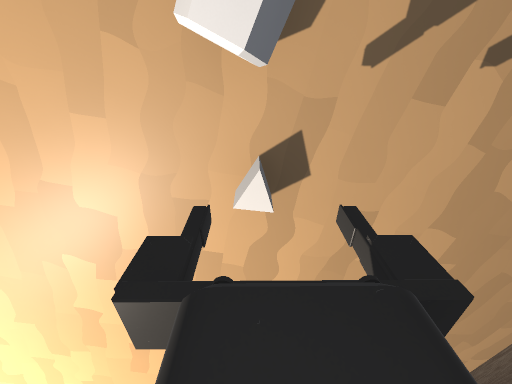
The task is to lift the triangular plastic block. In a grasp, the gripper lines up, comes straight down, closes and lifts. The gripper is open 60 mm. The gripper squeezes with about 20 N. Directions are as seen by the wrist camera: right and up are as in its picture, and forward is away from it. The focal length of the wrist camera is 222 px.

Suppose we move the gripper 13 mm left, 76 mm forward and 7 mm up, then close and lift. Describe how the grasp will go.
It's held firmly, and lifts cleanly.
